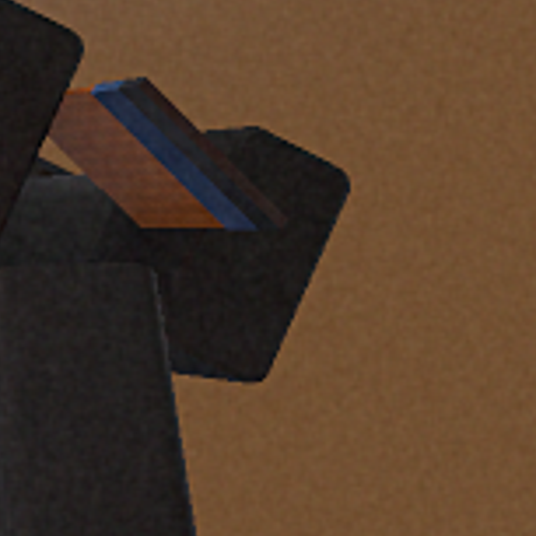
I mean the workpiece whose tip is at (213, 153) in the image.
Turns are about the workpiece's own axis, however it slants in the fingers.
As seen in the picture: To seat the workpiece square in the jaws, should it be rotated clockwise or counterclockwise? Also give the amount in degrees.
18 deg counterclockwise
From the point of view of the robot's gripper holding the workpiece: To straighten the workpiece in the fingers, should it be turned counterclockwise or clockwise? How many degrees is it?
18 deg clockwise
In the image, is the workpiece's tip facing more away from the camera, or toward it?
Toward
